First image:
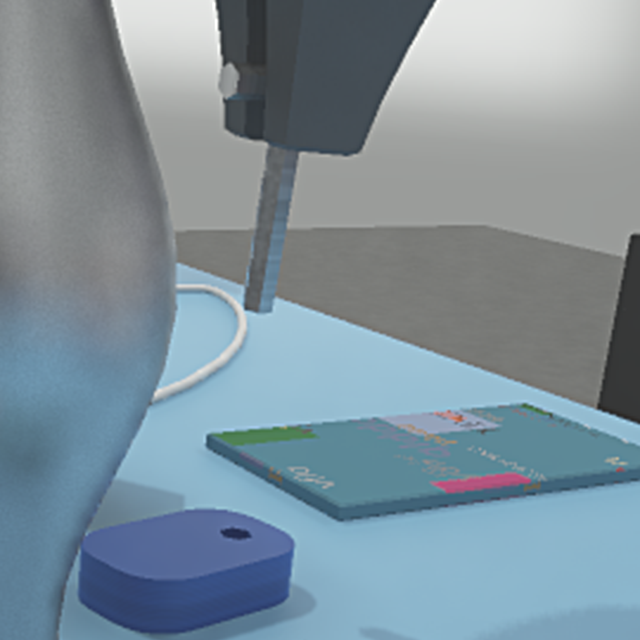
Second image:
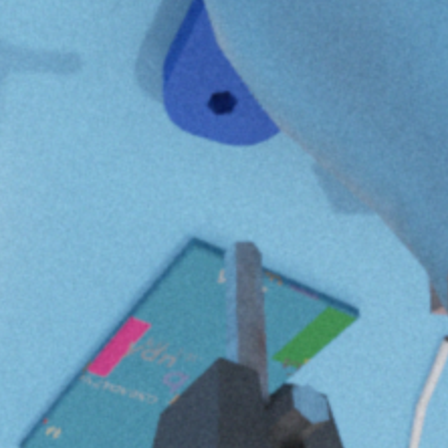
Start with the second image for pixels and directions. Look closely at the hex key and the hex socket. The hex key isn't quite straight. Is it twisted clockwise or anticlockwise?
clockwise

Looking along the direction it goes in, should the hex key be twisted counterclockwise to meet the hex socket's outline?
Yes.

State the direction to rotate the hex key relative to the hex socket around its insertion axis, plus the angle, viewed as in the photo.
counterclockwise, 7.9°

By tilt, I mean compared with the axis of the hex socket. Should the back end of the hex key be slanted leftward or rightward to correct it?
It should be slanted rightward.

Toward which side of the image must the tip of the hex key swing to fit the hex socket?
Left

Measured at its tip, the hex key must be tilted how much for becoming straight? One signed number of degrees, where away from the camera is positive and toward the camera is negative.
-2.1°

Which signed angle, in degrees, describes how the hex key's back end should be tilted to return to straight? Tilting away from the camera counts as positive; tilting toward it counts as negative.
+2.1°

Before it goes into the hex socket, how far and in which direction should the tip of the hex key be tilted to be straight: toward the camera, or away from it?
2.1° toward the camera
